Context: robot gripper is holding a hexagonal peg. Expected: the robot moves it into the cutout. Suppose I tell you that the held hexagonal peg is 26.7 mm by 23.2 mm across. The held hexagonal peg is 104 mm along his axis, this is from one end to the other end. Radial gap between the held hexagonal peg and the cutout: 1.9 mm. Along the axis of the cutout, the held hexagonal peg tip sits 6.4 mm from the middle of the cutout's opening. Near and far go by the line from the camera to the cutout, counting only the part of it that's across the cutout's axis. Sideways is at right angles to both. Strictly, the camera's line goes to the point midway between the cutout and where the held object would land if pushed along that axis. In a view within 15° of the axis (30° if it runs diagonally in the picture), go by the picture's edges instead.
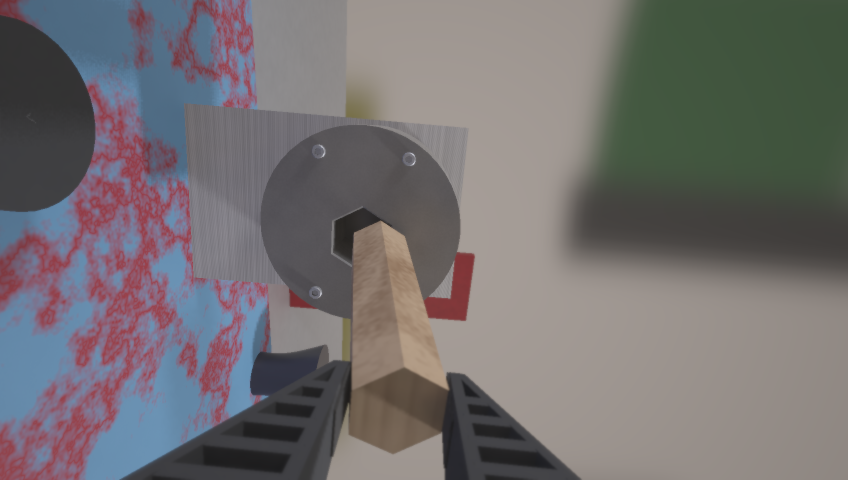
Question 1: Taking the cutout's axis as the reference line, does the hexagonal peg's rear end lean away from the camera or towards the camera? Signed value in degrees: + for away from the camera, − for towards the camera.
2.2
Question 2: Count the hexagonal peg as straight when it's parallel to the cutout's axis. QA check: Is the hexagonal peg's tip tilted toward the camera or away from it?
The tip is tilted 2.2° toward the camera.
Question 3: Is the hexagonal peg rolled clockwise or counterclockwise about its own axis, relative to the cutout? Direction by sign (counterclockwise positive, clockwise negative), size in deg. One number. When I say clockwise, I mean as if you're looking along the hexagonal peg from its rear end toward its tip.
-1.9
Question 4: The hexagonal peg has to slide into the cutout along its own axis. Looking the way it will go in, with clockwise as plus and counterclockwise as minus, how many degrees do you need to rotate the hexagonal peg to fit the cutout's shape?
-1.9°
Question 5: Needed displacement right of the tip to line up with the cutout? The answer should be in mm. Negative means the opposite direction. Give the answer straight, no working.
-8.7
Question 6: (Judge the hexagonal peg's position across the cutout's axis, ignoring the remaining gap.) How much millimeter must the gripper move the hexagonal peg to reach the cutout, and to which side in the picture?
8.7 mm to the left
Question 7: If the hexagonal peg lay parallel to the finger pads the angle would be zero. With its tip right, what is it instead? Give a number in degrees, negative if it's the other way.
-9.5
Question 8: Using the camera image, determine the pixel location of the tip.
(378, 248)
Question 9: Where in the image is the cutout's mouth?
(361, 239)
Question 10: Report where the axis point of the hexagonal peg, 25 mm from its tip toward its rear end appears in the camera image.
(381, 271)
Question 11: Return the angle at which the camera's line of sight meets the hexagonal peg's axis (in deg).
22.7
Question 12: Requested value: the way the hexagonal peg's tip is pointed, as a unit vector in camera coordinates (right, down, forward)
[-0.14, -0.37, 0.92]
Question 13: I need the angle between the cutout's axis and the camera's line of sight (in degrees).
17.2
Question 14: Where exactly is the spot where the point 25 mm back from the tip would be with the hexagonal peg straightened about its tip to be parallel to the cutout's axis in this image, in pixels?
(371, 264)
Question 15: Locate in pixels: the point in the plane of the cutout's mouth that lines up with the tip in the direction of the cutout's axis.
(379, 244)
